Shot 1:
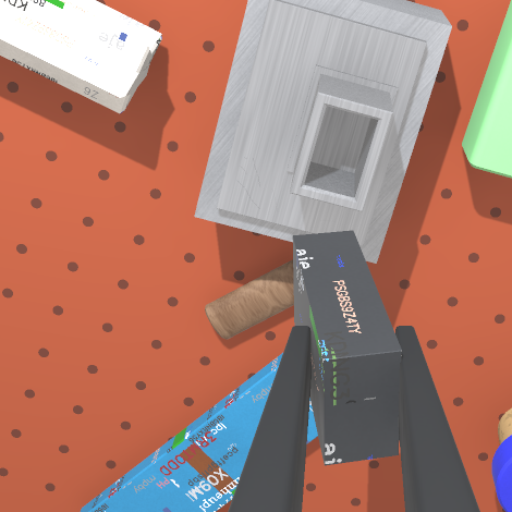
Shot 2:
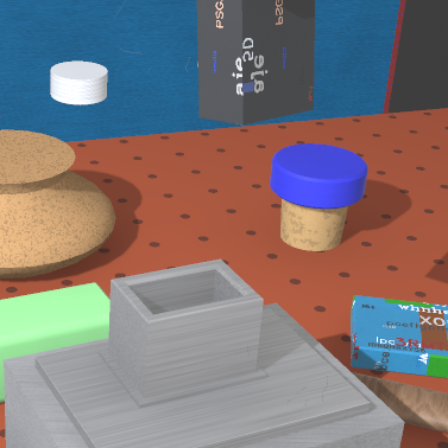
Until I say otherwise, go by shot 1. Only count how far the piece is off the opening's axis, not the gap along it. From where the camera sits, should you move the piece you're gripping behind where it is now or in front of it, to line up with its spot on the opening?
In front
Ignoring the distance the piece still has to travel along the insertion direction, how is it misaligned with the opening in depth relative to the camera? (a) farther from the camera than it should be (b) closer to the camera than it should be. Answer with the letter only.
a
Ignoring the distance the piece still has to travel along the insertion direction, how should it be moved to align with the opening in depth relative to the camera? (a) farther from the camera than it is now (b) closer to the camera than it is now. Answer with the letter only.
b
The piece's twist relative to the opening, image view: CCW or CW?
CCW
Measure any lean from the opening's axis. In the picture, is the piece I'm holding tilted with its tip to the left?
Yes
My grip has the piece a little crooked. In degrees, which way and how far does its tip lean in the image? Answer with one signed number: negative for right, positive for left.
11°
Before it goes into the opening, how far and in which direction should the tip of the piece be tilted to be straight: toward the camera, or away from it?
3° away from the camera
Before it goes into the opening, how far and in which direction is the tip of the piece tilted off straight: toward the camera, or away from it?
3° toward the camera
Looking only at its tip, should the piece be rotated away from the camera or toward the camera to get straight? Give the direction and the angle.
Away from the camera, 3°
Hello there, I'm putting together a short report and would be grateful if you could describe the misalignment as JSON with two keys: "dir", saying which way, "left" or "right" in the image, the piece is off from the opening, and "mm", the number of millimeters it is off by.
{"dir": "left", "mm": 2.7}
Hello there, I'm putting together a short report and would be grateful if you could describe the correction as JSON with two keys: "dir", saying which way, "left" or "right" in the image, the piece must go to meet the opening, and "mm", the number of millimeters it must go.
{"dir": "right", "mm": 2.7}
